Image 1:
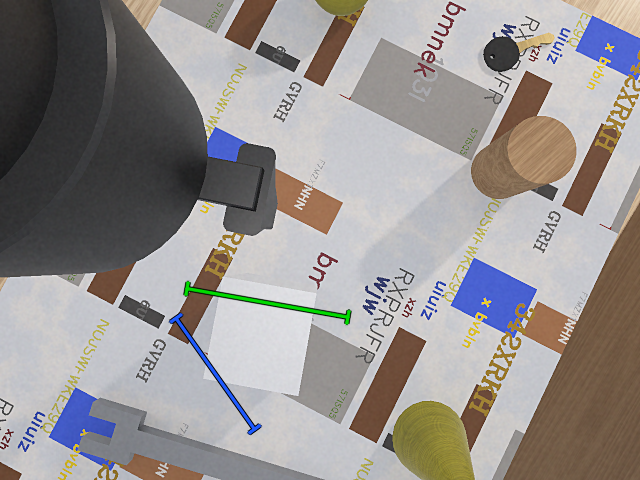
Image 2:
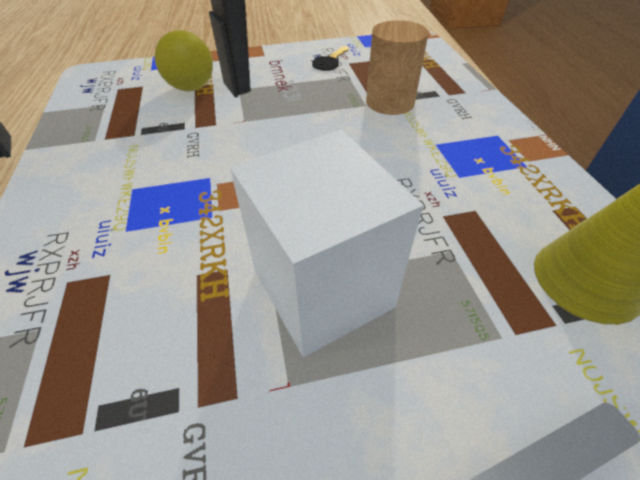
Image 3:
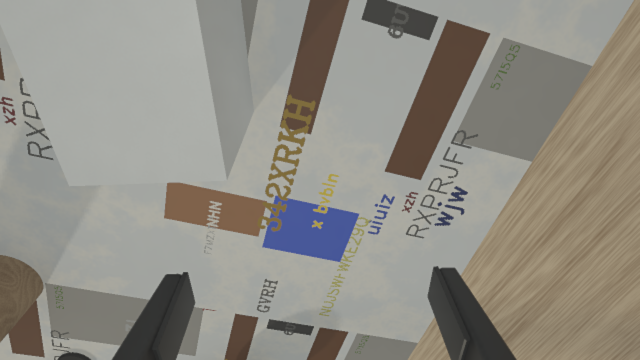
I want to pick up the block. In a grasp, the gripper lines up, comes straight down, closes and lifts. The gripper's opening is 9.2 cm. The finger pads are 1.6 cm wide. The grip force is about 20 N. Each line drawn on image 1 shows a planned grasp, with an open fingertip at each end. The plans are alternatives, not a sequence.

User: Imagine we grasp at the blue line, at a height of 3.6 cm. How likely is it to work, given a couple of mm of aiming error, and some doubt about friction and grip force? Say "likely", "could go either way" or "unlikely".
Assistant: unlikely

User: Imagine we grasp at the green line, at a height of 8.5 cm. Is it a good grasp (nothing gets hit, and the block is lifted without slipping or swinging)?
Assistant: No.

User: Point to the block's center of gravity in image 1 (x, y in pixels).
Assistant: (268, 325)
